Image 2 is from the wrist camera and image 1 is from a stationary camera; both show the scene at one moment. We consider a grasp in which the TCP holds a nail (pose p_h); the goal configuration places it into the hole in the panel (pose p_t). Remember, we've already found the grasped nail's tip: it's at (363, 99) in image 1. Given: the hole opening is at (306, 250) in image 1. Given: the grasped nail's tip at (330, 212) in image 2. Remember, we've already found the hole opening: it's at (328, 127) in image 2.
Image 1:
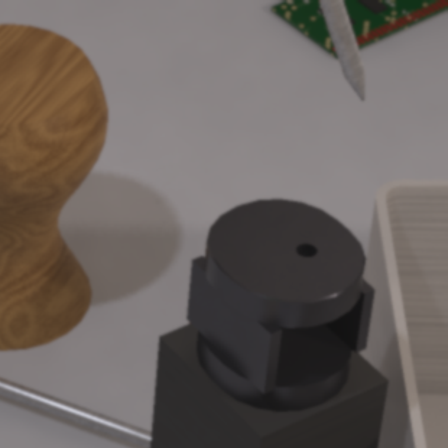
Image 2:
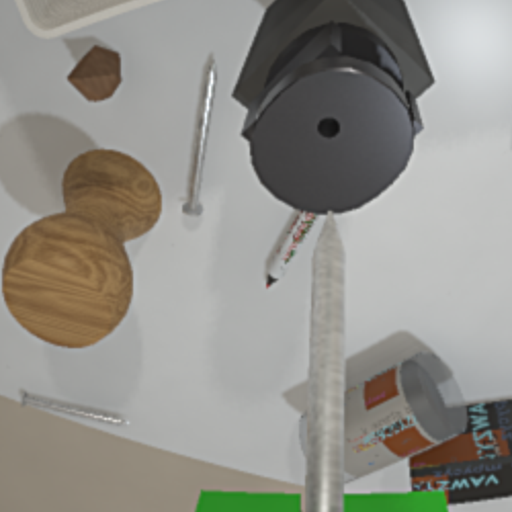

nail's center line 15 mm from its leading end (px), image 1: (344, 41)
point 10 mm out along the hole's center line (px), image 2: (328, 149)
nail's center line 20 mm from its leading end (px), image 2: (327, 340)
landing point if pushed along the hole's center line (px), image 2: (332, 93)
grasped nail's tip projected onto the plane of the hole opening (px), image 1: (341, 258)
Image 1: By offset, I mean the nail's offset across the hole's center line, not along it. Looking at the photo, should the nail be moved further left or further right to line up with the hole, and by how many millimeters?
Further left, 7.9 mm
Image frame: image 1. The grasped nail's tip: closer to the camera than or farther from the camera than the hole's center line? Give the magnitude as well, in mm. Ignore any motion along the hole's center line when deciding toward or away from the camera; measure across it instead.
1.4 mm closer
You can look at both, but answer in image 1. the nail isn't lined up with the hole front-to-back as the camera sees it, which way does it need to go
back, away from the camera
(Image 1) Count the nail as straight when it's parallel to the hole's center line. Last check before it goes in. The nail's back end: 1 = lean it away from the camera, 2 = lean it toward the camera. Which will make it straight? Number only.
2
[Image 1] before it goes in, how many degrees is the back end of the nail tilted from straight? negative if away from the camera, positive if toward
-2.7°
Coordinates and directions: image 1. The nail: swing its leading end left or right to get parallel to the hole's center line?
left
